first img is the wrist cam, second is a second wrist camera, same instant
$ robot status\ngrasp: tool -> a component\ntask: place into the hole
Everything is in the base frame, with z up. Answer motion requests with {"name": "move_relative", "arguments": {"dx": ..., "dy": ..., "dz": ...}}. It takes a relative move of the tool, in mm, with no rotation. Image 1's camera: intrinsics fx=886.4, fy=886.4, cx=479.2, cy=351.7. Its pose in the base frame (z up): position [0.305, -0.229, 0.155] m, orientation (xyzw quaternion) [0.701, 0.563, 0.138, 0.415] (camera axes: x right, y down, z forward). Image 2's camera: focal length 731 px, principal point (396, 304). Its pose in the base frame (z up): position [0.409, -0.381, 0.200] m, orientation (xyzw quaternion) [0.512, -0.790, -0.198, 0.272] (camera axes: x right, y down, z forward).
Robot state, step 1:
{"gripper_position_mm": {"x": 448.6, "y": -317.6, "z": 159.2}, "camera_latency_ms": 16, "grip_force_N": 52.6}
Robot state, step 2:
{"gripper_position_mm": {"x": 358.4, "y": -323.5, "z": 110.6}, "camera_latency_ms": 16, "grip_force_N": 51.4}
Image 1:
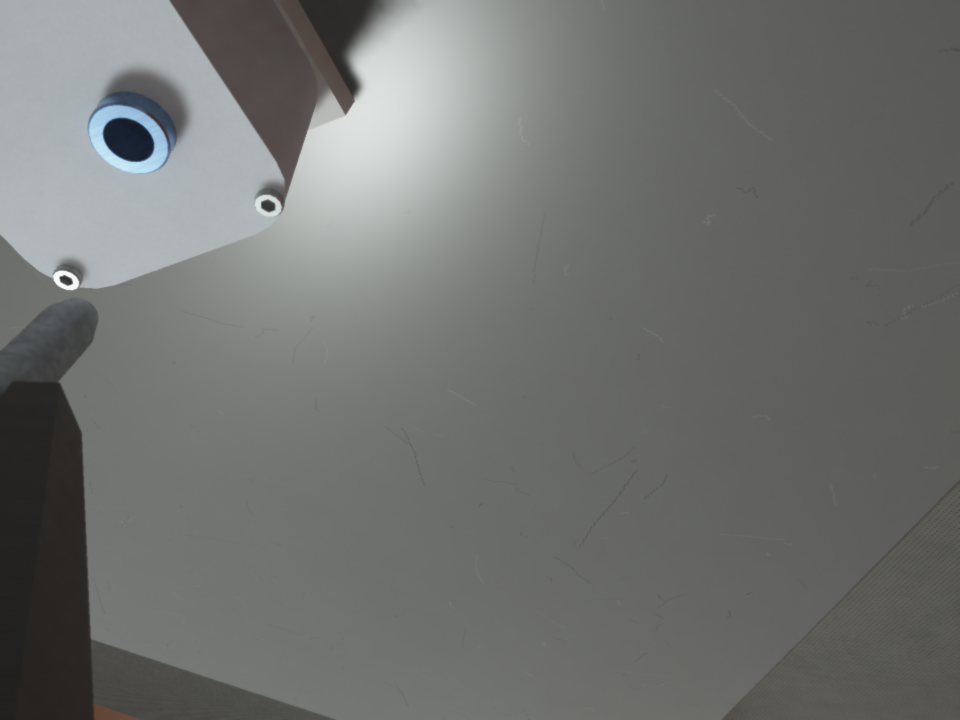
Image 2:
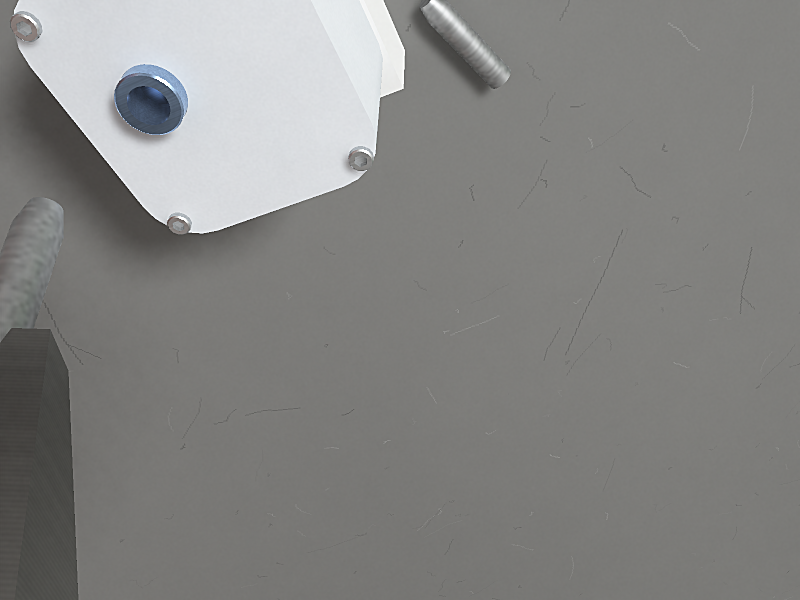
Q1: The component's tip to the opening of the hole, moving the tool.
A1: {"name": "move_relative", "arguments": {"dx": -4.6, "dy": -13.6, "dz": -37.8}}

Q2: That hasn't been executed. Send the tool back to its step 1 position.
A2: {"name": "move_relative", "arguments": {"dx": 90.2, "dy": 5.9, "dz": 48.6}}
